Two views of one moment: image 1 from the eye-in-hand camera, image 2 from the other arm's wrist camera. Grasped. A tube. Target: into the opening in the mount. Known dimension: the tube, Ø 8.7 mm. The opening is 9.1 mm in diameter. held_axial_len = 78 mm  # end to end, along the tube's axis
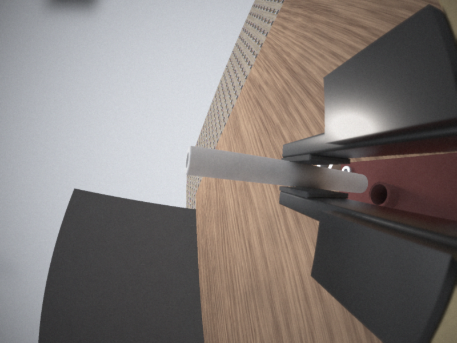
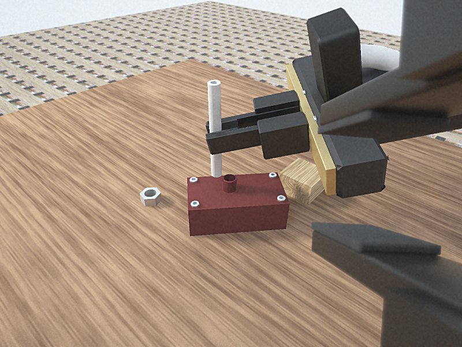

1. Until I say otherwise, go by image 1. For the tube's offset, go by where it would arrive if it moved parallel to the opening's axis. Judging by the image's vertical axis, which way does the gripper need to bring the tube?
Down
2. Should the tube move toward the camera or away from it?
toward
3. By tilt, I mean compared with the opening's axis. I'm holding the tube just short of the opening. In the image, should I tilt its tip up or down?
Down
